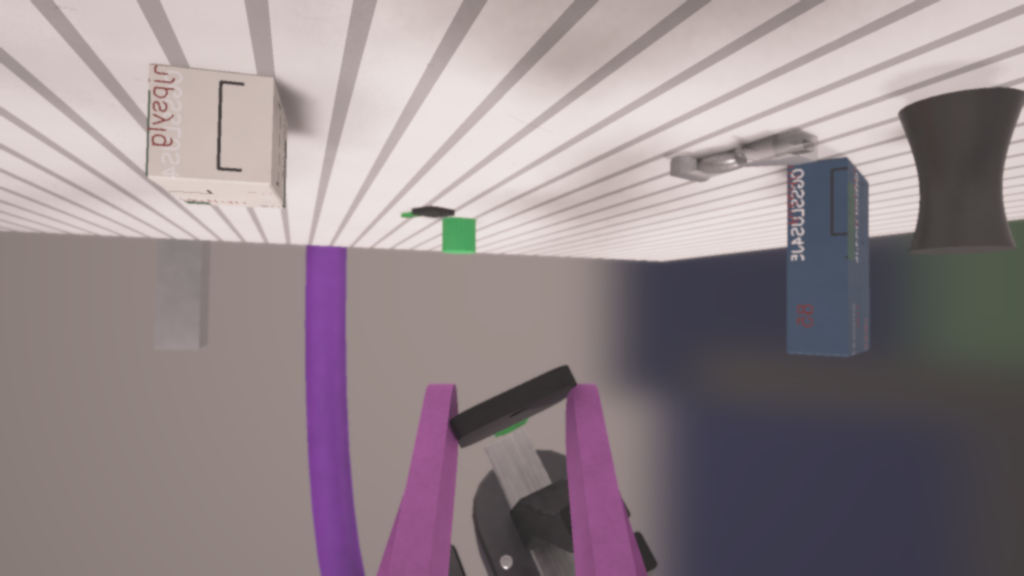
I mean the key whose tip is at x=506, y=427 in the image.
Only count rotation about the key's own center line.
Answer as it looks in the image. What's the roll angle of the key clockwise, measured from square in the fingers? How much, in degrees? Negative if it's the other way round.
-25
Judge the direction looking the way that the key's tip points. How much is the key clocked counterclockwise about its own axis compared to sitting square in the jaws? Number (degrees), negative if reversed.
25
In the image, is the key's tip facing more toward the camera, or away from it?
Away
